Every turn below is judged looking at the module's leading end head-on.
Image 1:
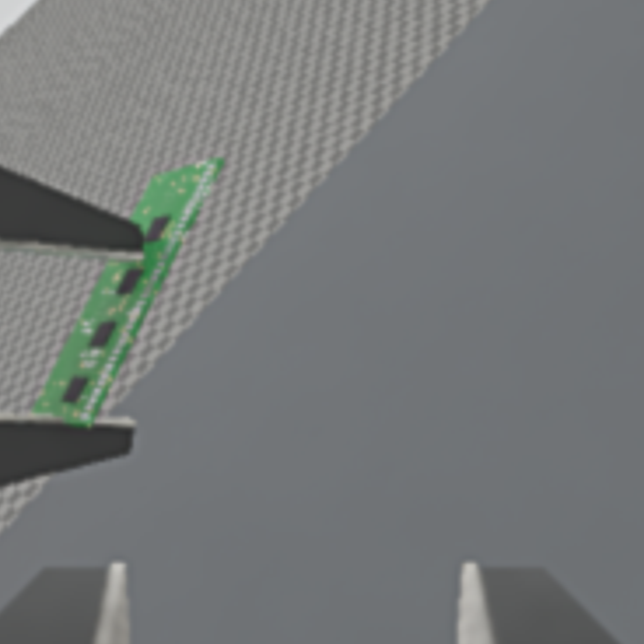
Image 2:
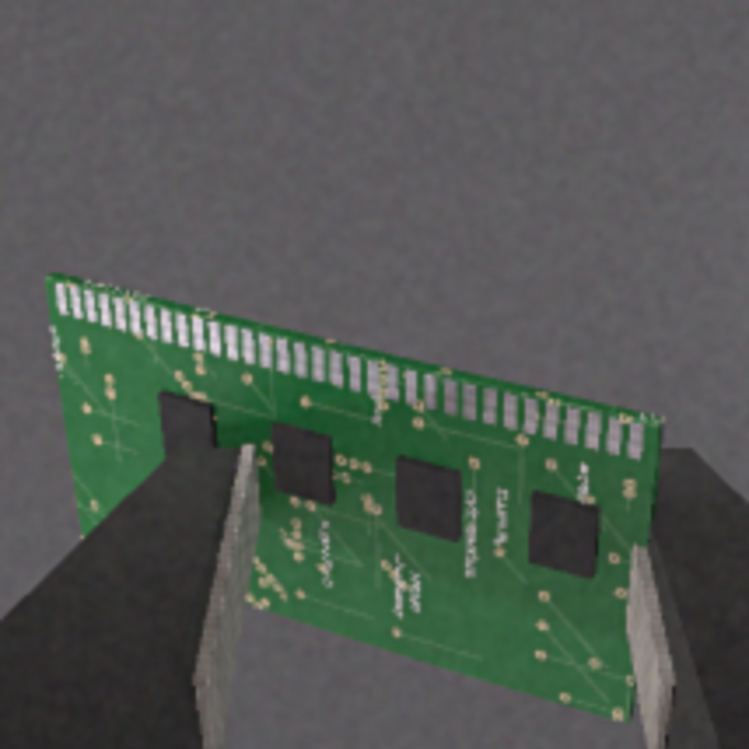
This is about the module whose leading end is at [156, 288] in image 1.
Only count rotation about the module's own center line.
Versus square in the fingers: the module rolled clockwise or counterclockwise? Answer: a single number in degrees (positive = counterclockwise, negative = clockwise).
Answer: -25.7
